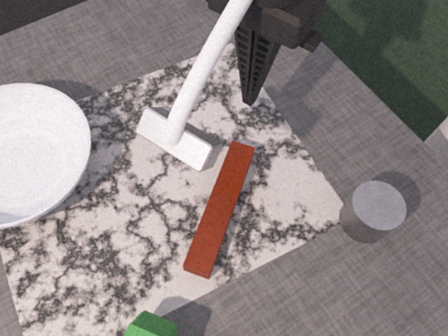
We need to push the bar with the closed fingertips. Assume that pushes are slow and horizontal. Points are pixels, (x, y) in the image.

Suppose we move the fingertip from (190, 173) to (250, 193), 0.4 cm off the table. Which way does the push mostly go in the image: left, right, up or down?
right

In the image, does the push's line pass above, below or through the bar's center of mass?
Above it

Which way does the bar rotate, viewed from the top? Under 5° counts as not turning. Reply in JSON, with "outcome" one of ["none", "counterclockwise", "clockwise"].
{"outcome": "clockwise"}
